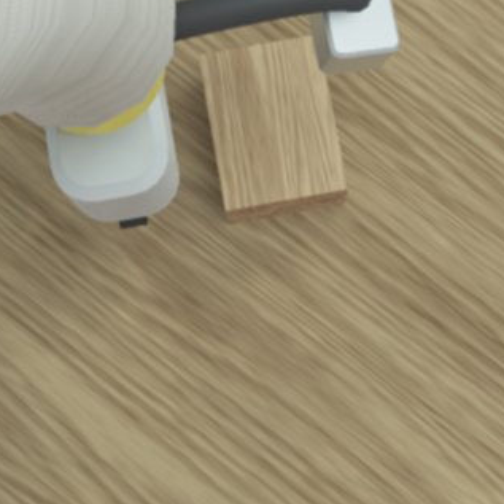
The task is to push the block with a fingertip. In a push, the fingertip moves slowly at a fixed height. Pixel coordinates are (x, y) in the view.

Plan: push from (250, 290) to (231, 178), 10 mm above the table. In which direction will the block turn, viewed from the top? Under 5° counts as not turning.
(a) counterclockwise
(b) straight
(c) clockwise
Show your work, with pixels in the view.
In the view, it goes mostly up.
The center of mass is at (273, 131).
The push's line passes left of the center of mass.
Pushing up, left of the center of mass, turns it clockwise.
Answer: c
